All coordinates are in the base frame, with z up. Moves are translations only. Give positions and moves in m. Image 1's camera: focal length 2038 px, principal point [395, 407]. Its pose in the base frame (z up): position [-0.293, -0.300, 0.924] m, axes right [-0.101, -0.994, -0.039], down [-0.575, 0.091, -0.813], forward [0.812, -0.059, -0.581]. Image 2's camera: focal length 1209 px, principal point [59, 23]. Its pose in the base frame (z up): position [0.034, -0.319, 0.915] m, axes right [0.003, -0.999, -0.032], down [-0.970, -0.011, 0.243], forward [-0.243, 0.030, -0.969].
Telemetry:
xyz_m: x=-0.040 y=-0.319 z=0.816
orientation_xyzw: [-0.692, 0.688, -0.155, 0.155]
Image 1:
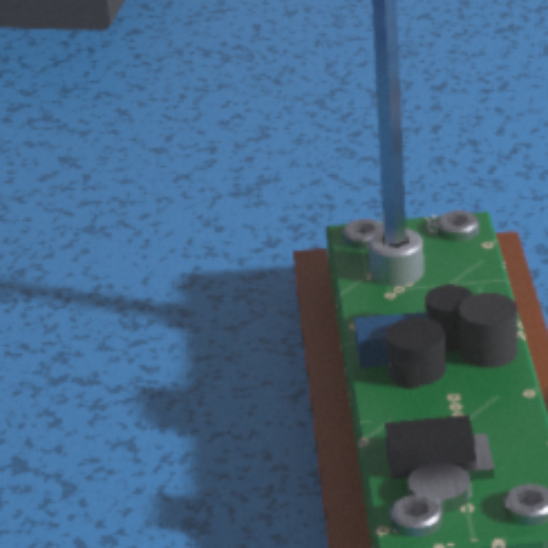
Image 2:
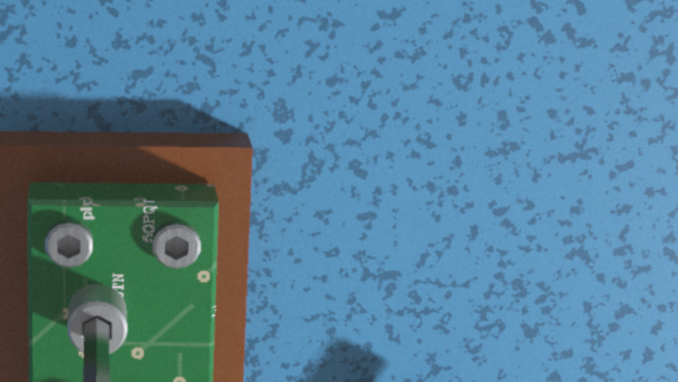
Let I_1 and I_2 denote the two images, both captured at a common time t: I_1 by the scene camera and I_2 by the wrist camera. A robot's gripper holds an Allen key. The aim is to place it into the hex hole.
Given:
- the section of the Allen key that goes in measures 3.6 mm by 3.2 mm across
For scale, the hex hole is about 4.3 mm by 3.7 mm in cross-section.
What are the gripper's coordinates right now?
x=-0.040 y=-0.319 z=0.816
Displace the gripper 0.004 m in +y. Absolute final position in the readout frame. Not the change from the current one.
x=-0.040 y=-0.315 z=0.816
